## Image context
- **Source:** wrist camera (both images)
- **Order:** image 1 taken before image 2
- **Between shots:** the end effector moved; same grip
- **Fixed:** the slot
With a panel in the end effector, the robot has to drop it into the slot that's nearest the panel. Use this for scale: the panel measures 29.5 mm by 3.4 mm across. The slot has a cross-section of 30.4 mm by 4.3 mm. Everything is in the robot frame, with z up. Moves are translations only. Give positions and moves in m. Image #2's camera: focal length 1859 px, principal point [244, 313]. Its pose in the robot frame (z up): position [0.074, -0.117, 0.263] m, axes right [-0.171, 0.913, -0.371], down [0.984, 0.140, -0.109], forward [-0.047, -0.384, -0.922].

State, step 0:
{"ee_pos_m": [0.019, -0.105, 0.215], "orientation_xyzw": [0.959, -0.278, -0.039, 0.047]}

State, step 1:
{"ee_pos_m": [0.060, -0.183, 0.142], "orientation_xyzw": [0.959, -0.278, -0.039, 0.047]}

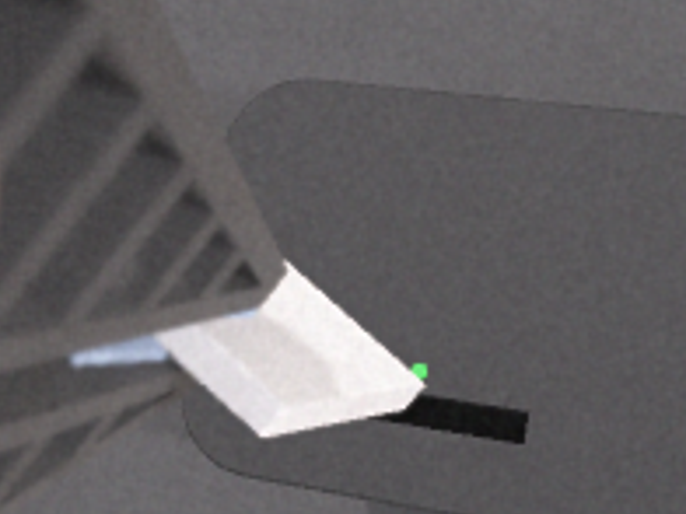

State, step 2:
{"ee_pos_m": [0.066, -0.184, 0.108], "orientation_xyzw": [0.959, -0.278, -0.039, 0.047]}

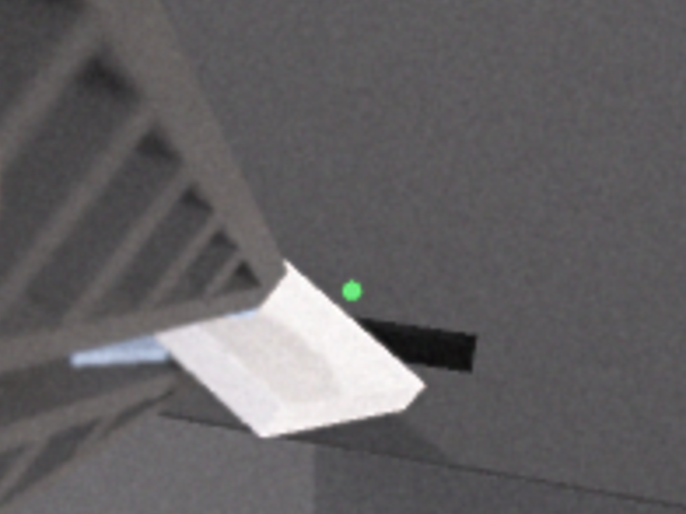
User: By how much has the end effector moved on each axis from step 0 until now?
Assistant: [0.047, -0.079, -0.107]
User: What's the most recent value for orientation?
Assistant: [0.959, -0.278, -0.039, 0.047]
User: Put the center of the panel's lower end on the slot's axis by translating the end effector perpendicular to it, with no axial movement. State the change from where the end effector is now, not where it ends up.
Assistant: [0.002, 0.000, 0.000]
